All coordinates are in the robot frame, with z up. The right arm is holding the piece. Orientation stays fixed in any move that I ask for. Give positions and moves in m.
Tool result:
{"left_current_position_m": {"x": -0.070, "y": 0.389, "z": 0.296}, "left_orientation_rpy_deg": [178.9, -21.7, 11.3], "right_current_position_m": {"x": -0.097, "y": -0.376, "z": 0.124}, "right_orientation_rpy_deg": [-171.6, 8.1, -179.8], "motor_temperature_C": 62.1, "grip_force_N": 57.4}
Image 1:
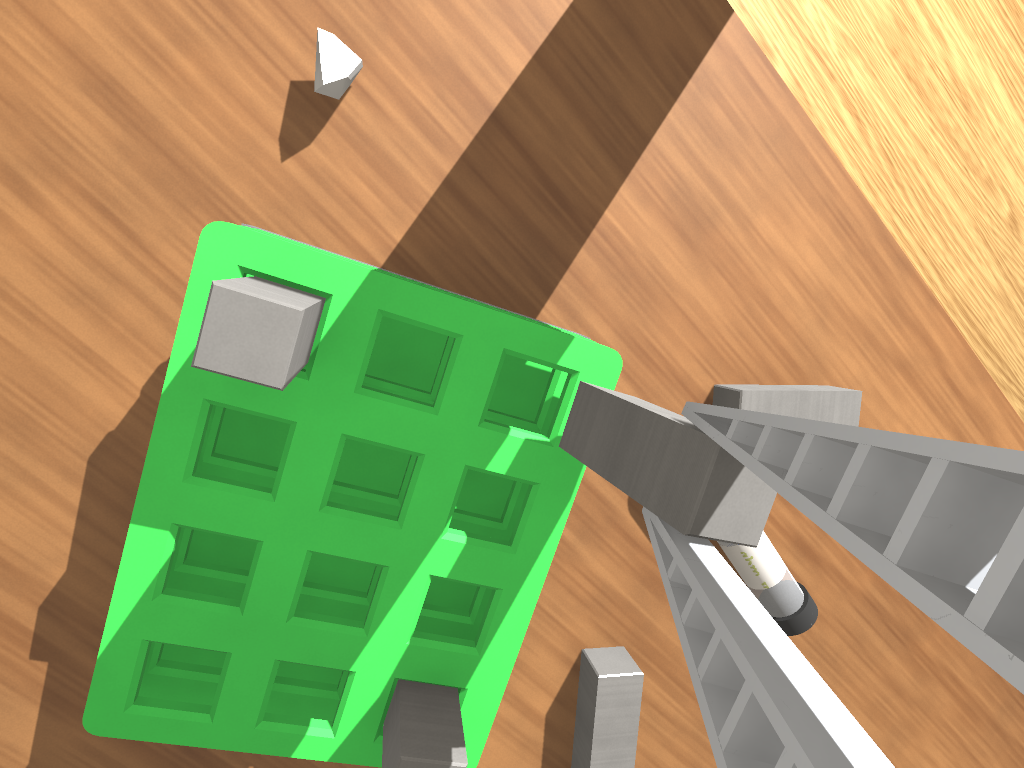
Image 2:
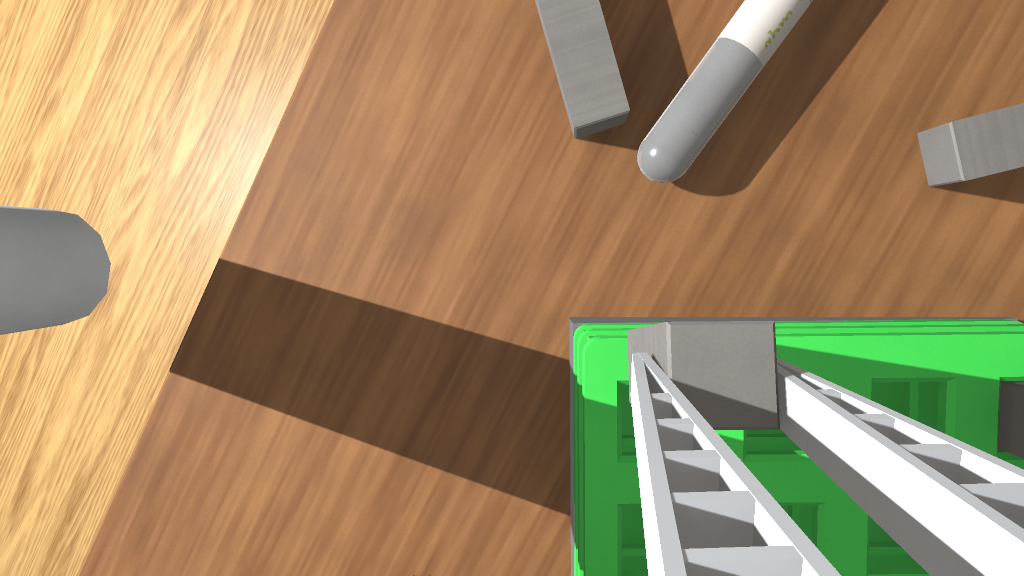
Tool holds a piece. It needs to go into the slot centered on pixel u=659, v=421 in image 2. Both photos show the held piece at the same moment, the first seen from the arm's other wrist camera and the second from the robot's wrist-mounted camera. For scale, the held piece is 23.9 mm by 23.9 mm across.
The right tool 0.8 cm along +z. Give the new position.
{"x": -0.097, "y": -0.376, "z": 0.132}
